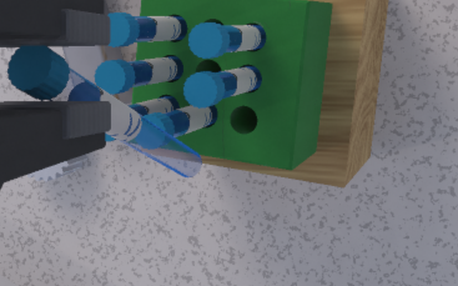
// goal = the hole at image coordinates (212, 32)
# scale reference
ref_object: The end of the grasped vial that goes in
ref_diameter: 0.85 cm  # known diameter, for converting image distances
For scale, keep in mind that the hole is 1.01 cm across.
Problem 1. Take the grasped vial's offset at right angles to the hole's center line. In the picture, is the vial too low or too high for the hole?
It's too low in the picture.
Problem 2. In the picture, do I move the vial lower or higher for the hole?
Move it higher in the picture.
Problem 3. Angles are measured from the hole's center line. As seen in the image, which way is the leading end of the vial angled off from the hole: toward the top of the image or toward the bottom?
bottom
